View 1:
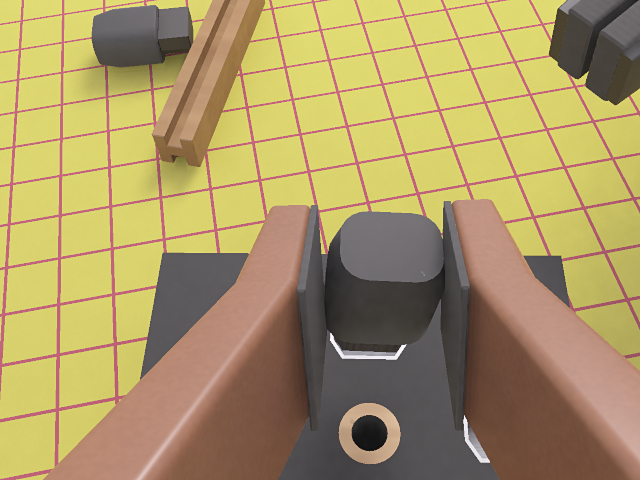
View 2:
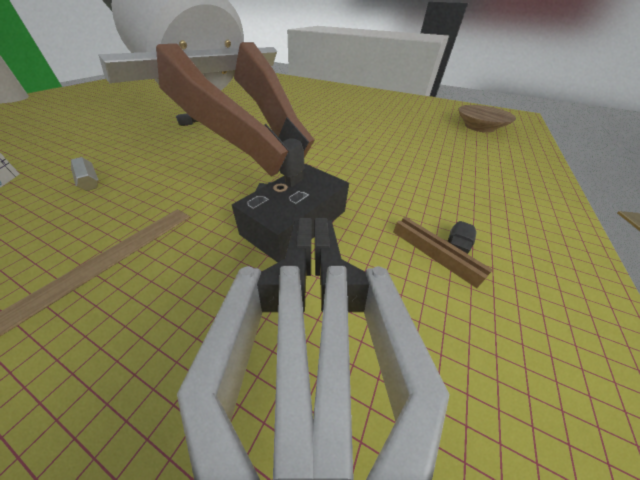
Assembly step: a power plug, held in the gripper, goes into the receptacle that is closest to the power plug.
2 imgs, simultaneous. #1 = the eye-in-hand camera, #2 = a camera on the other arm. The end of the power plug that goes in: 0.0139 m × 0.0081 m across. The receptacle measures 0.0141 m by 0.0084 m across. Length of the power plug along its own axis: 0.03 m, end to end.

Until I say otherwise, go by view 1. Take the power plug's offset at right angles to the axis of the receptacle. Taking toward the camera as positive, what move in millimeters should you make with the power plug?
-4.3 mm

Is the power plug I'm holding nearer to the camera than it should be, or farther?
It's nearer than it should be.

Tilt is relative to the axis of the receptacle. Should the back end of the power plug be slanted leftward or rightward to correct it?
It should be slanted leftward.

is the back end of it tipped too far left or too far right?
right

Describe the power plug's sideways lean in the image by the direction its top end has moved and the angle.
Right, 5°
